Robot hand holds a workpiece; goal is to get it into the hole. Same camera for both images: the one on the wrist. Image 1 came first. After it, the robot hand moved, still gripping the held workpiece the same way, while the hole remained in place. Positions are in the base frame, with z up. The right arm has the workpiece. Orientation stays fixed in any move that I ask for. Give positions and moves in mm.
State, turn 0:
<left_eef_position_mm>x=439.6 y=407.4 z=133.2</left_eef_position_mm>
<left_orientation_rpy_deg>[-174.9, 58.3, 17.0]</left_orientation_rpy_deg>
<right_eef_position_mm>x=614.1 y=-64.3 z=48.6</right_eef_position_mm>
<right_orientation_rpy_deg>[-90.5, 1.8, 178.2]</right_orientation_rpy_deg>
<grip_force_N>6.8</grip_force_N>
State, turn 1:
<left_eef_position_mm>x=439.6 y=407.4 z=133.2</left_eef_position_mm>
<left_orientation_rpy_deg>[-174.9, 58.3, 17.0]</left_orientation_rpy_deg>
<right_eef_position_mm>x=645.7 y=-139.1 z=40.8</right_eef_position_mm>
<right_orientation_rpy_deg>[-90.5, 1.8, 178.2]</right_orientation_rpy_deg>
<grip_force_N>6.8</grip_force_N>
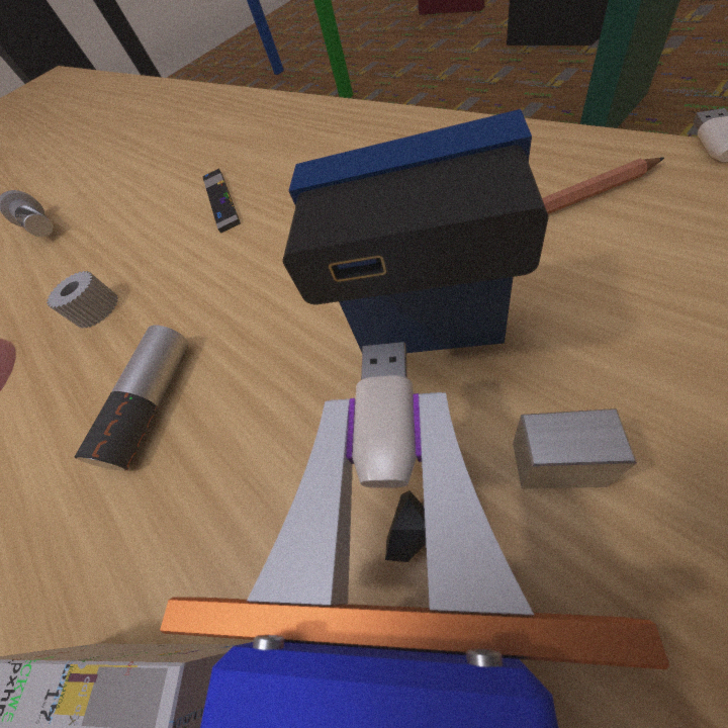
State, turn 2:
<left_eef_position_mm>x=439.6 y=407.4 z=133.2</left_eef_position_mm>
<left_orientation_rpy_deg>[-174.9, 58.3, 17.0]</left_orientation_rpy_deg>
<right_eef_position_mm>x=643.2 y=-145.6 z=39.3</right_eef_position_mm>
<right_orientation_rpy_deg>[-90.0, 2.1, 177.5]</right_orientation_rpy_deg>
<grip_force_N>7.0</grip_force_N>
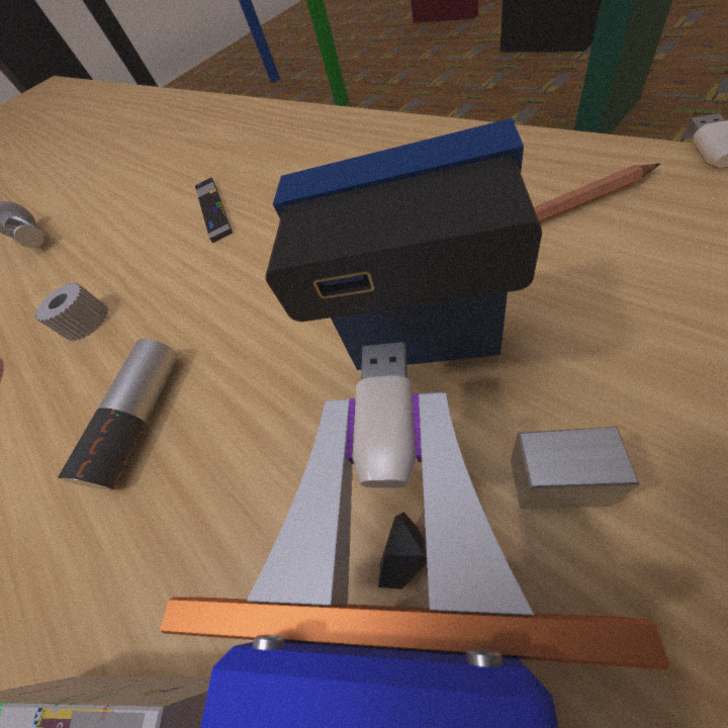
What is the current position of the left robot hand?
x=439.6 y=407.4 z=133.2
